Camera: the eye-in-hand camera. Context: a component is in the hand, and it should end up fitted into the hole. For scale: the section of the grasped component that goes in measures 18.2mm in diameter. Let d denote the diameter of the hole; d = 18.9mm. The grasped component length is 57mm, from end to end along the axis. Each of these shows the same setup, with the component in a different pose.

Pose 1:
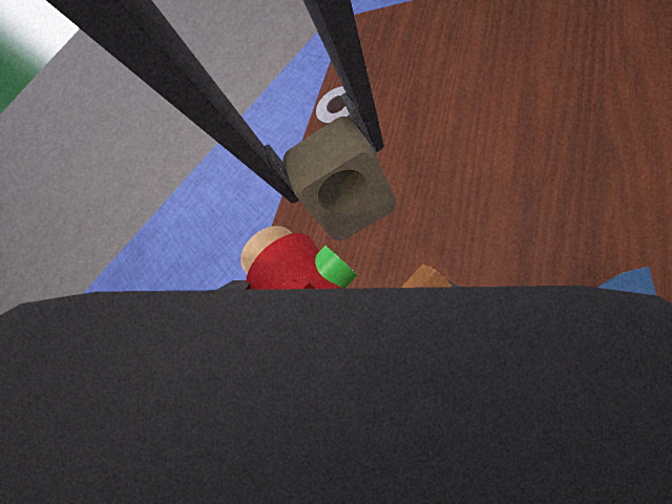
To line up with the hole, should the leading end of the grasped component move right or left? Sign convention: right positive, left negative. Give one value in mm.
31
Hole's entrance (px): (343, 192)

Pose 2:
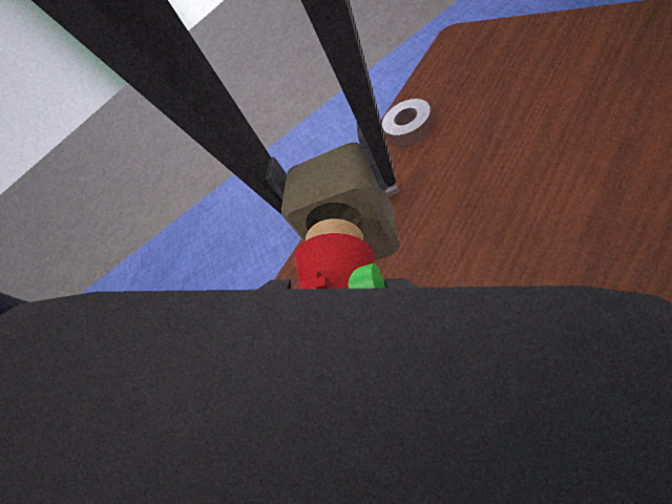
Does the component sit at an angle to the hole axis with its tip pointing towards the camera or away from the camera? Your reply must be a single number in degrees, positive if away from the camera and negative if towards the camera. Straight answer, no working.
0
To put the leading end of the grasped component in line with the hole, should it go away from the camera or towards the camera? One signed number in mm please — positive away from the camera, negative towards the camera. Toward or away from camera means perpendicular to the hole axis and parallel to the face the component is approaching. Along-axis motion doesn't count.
0
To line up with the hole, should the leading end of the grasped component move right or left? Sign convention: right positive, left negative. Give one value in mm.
0
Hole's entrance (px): (334, 224)

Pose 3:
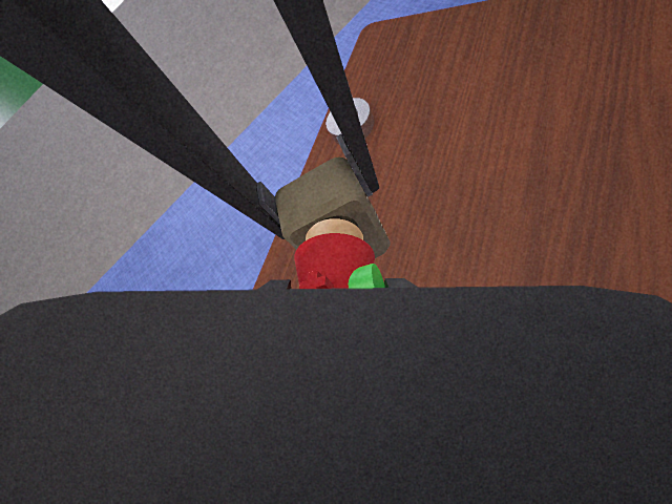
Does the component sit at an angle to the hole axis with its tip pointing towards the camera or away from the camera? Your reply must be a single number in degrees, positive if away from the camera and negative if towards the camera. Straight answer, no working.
3
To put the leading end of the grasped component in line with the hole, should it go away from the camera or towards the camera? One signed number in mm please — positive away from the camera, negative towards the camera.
8
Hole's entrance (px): (333, 235)
